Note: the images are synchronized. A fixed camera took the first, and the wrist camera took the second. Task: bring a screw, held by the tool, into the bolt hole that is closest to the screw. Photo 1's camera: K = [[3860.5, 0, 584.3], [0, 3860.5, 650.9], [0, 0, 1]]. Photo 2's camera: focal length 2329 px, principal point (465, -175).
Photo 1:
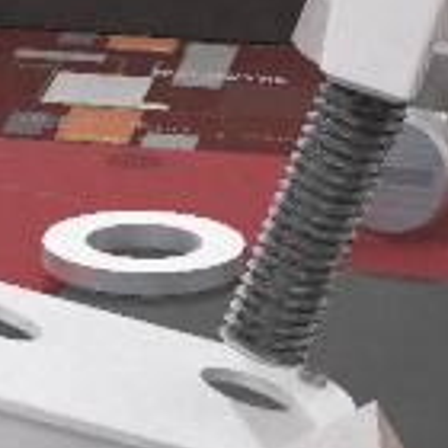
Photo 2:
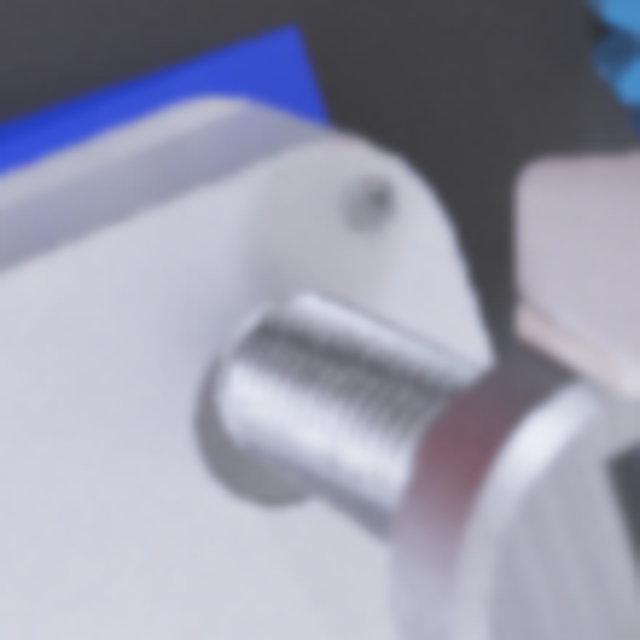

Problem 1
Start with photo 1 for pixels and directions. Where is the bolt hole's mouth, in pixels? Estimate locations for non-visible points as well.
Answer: (248, 389)

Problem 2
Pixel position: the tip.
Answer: (260, 349)

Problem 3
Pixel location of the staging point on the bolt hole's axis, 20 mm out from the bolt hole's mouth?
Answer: (297, 246)

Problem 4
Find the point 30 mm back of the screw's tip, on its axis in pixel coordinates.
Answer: (347, 140)

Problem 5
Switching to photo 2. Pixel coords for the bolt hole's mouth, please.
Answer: (285, 412)

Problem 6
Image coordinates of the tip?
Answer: (296, 376)

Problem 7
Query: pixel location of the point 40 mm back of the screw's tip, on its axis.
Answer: (589, 543)

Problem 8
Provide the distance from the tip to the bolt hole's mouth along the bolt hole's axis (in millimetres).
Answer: 4.5 mm

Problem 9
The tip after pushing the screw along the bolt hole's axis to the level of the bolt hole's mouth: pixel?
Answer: (276, 362)

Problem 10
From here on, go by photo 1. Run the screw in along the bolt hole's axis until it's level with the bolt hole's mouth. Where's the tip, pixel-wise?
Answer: (249, 380)

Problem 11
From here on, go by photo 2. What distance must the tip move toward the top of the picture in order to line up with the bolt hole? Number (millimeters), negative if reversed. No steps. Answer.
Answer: -3.6

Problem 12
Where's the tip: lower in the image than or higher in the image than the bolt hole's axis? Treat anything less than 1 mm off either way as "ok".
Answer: higher

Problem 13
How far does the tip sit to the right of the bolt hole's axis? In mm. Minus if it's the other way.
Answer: -0.7

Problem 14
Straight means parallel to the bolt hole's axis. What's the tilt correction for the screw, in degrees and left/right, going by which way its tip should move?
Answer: 4° right
